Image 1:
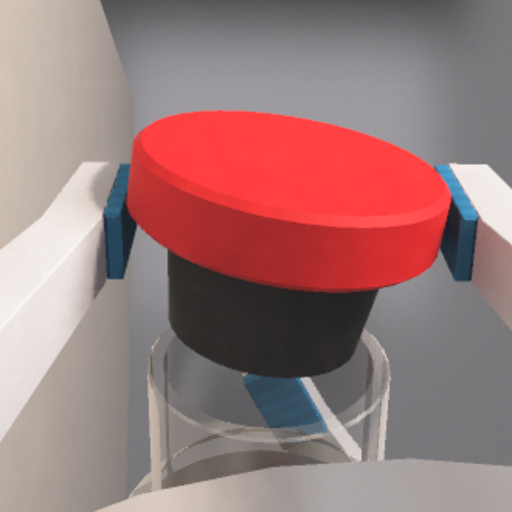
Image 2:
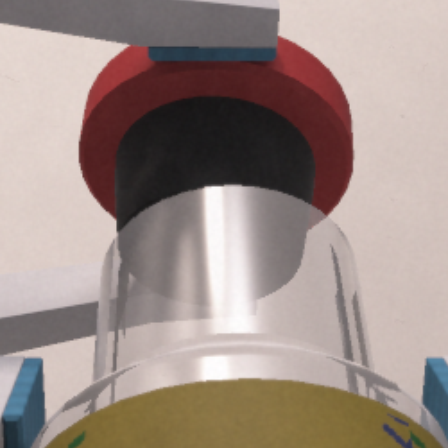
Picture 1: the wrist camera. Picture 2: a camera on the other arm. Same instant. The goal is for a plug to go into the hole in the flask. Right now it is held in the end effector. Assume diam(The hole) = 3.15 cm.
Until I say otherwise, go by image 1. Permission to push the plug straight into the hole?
No. Tilt the plug's back end 8° left and 4° towards the camera, pivoting on its leading end. Move the plug 0.9 mm right and 2.5 mm away from the camera. Then slide it straight in.
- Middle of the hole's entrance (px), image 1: (268, 358)
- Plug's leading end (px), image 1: (262, 324)
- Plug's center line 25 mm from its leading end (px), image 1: (291, 162)
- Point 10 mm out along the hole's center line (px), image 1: (269, 301)
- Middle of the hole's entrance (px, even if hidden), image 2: (228, 283)
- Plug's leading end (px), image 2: (210, 251)
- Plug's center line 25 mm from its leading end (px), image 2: (217, 132)
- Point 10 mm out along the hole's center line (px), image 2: (226, 236)
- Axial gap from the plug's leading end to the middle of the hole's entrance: 7.7 mm
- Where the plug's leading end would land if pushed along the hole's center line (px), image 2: (211, 288)
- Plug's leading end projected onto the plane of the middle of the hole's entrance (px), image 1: (261, 368)

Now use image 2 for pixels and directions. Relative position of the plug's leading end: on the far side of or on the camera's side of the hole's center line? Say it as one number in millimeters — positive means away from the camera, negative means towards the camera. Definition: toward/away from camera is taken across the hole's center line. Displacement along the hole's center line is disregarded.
0.9

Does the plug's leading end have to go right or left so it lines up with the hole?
Right

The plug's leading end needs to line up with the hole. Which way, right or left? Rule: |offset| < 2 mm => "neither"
Right
